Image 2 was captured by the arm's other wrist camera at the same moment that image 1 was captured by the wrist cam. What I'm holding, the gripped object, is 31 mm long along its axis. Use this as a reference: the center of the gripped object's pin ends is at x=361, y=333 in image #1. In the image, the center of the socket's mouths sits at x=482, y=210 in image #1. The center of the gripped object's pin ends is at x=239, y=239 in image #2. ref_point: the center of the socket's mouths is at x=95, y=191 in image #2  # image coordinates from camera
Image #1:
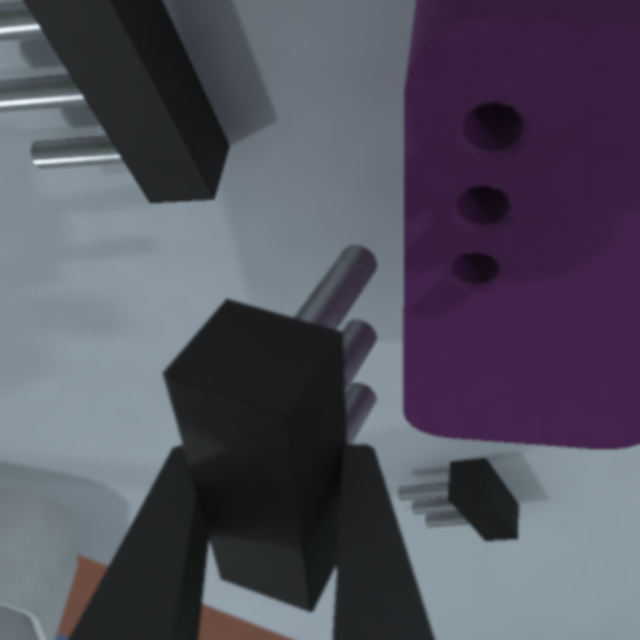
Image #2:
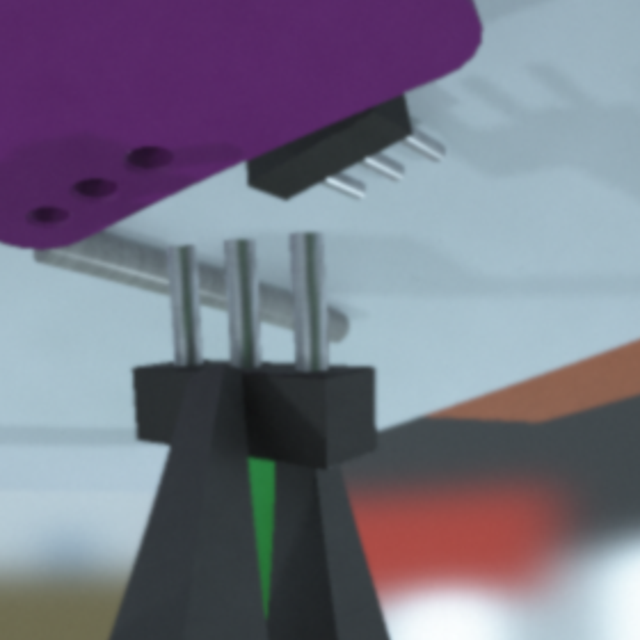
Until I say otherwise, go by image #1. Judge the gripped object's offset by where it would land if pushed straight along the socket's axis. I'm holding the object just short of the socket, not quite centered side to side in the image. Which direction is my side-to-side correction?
Rightward.
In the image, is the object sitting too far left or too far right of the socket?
Left
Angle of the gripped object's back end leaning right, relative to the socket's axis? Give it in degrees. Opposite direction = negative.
-17
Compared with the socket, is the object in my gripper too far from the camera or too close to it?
It's too far from the camera.
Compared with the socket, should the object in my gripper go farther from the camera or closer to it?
It should go closer to the camera.
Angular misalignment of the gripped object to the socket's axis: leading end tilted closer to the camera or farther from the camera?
Farther
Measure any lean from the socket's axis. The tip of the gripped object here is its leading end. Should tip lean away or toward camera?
toward
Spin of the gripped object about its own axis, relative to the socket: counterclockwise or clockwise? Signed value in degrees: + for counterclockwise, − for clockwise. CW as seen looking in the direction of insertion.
2
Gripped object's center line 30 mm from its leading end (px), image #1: x=252, y=504
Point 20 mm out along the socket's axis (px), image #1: x=476, y=344
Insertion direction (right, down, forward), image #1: [0.07, -0.86, 0.51]
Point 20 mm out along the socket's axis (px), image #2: x=94, y=313
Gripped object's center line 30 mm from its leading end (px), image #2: x=249, y=439
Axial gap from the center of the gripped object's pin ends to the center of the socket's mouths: 9.0 mm
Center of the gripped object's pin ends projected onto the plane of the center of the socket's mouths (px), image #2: x=235, y=187
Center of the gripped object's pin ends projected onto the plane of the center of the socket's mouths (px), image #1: x=368, y=280
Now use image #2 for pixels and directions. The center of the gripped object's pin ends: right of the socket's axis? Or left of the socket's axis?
Right
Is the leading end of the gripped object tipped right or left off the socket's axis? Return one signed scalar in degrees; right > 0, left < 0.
-2
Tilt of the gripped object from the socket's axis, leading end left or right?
Left
